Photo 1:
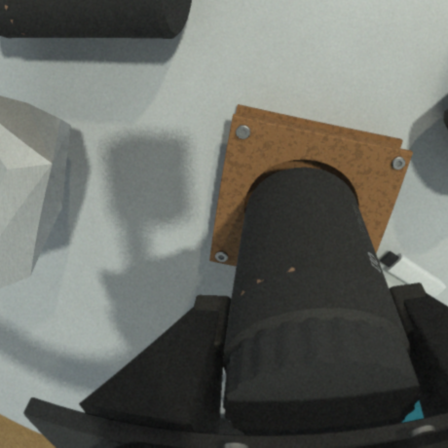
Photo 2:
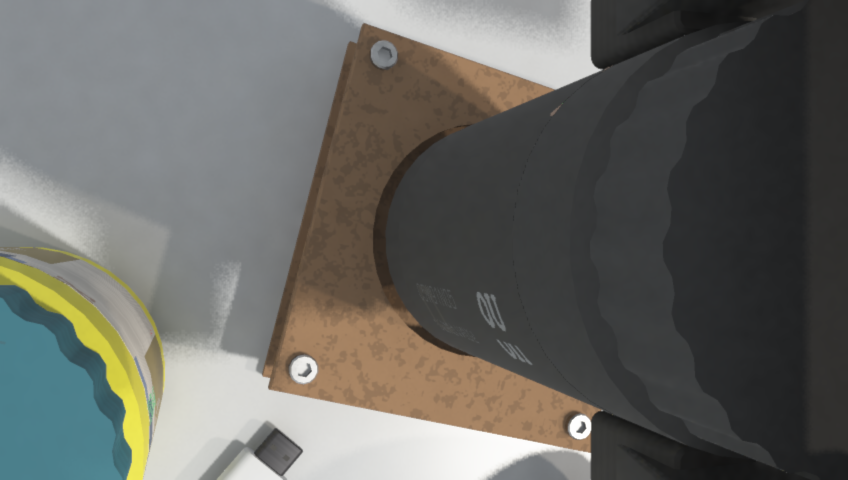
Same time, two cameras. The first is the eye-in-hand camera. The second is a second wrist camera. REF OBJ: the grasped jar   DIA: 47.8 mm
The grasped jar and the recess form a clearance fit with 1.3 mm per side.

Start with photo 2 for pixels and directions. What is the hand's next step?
It's lined up and straight, so guide it straight in.
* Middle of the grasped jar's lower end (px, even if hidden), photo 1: [302, 215]
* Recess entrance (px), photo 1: [301, 212]
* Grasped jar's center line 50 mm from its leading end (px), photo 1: [309, 296]
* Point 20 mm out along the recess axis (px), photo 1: [304, 238]
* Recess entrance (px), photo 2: [486, 240]
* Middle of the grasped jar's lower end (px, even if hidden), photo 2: [493, 240]
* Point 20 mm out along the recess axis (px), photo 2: [525, 240]
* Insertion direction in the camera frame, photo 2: [-0.29, 0.00, 0.96]
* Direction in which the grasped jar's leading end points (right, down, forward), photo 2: [-0.29, 0.00, 0.96]
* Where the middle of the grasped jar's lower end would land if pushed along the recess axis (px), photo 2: [487, 240]
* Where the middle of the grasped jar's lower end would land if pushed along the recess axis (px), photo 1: [301, 211]
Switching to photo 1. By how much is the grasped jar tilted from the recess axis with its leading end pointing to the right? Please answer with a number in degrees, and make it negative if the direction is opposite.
0
